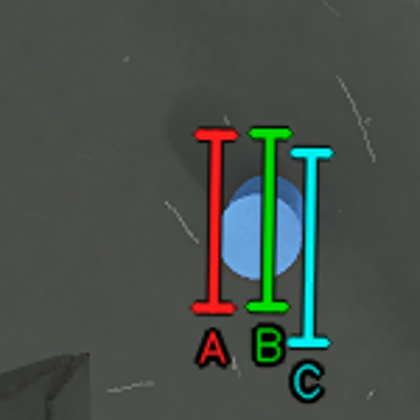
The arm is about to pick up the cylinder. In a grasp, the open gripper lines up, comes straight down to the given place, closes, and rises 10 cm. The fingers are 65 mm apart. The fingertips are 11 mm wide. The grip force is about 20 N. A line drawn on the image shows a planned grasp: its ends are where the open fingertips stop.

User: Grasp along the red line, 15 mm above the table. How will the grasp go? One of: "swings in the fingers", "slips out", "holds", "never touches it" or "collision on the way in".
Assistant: slips out
